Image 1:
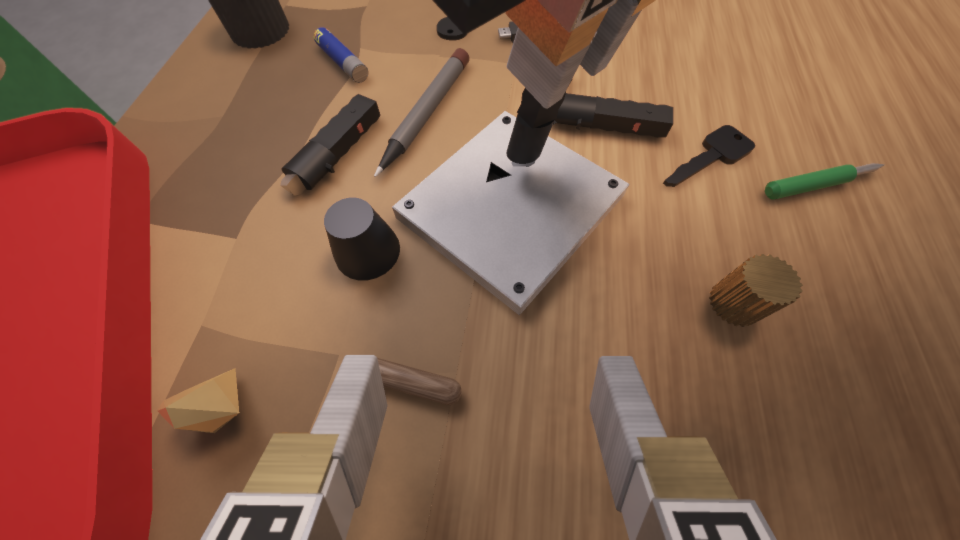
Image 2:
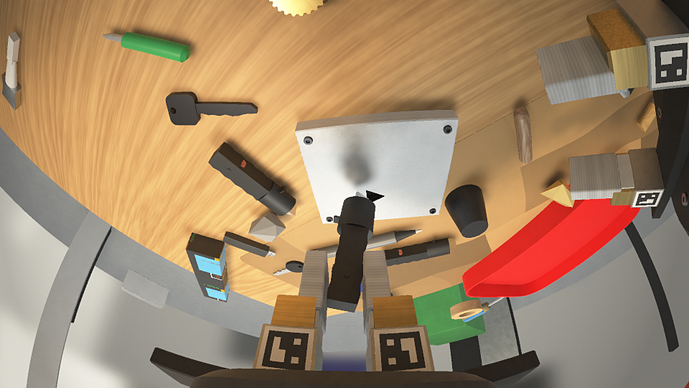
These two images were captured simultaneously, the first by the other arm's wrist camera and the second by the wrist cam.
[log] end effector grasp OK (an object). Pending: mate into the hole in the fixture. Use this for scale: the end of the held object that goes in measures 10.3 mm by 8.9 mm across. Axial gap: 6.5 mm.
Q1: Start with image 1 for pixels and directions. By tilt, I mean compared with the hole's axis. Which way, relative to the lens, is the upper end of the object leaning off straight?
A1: Away from the lens
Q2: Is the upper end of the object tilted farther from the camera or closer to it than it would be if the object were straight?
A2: farther
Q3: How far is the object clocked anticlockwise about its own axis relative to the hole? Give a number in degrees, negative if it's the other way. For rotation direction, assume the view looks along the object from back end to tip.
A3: -12.6
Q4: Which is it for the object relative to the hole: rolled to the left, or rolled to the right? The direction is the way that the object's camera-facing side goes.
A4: left
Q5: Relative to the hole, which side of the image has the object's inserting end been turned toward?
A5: Left
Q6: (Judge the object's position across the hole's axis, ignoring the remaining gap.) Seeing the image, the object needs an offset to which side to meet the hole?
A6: The left
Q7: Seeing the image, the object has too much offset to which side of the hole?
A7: The right
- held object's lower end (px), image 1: [520, 162]
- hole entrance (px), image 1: [496, 173]
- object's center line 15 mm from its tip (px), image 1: [529, 136]
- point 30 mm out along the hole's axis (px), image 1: [497, 120]
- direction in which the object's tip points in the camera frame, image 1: [-0.16, 0.48, 0.87]
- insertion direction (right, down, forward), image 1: [0.02, 0.45, 0.89]
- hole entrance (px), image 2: [372, 197]
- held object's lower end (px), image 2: [360, 197]
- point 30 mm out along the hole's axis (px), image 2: [376, 240]
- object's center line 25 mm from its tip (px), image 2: [354, 232]
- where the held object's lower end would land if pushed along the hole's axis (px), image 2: [360, 188]
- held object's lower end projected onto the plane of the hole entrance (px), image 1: [519, 173]
